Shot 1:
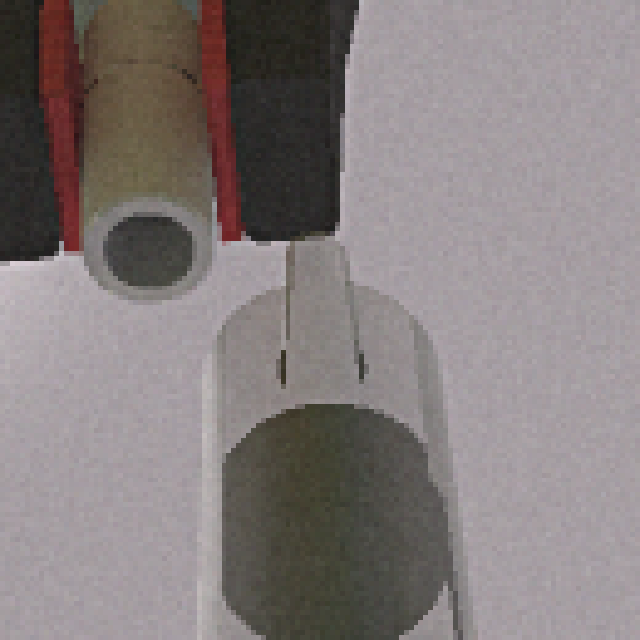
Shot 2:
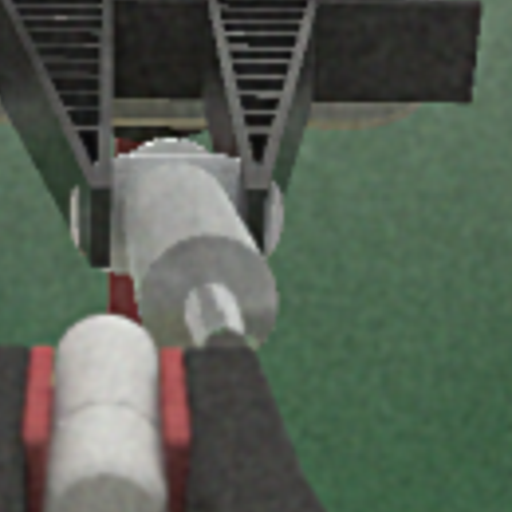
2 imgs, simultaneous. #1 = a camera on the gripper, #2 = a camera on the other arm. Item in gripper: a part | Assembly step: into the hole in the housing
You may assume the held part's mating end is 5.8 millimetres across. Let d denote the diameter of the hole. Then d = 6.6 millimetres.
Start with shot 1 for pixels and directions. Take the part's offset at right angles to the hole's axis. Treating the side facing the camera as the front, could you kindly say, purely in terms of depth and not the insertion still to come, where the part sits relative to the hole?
In front of it
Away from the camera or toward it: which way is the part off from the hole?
toward
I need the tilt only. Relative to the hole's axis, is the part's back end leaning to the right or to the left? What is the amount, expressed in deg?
1° left
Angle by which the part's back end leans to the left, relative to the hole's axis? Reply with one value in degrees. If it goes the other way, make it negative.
1
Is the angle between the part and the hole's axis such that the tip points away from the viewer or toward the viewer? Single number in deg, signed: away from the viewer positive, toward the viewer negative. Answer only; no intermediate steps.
10
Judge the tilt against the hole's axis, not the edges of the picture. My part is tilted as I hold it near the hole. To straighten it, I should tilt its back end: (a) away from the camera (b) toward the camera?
a
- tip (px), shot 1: (315, 262)
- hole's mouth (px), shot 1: (149, 251)
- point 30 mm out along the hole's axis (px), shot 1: (156, 507)
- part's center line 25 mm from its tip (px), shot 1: (324, 419)
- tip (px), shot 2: (225, 350)
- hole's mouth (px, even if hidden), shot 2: (106, 360)
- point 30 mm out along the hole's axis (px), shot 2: (107, 248)
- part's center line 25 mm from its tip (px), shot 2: (205, 295)
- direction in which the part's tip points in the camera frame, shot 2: [0.05, 0.30, -0.95]
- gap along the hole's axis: 4.2 mm
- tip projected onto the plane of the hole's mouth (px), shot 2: (227, 368)
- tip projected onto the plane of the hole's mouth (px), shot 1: (312, 229)
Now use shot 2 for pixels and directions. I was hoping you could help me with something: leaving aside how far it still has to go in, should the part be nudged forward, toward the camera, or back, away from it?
forward
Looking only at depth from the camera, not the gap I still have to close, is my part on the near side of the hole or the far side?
It's on the far side.
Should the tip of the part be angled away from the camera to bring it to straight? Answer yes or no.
yes
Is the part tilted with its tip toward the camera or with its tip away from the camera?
It's tilted 10° with its tip toward the camera.
